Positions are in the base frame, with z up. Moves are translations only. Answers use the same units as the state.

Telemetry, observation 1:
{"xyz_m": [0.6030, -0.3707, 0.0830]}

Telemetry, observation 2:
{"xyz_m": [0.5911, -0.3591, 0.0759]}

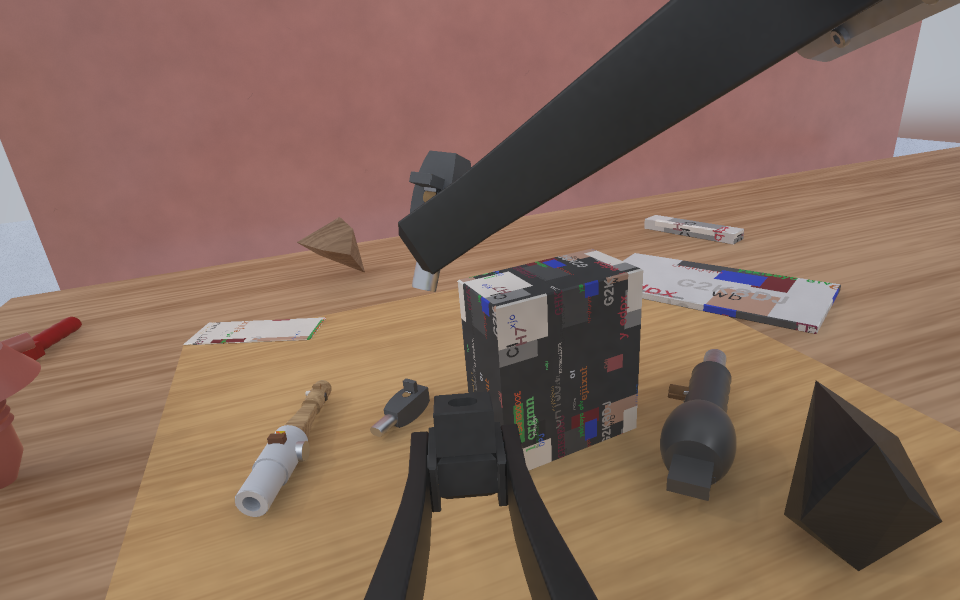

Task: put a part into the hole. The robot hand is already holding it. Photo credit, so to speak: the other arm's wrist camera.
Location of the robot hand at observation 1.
[0.6030, -0.3707, 0.0830]

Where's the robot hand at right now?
[0.5911, -0.3591, 0.0759]
